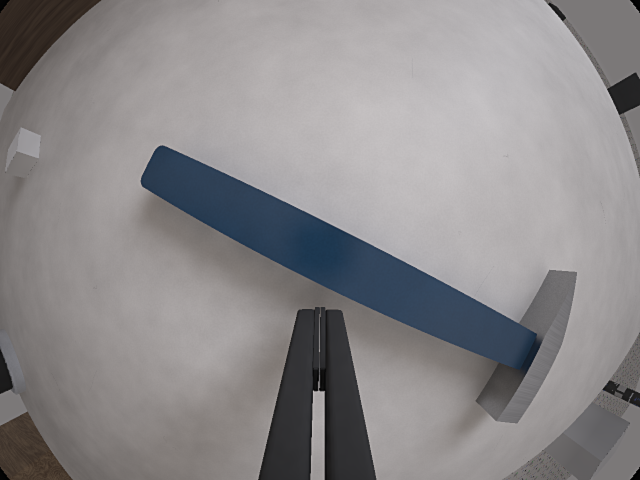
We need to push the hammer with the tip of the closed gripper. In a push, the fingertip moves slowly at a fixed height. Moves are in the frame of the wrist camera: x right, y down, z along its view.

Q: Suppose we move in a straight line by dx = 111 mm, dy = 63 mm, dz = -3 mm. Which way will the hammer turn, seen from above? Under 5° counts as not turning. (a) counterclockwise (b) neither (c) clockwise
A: a
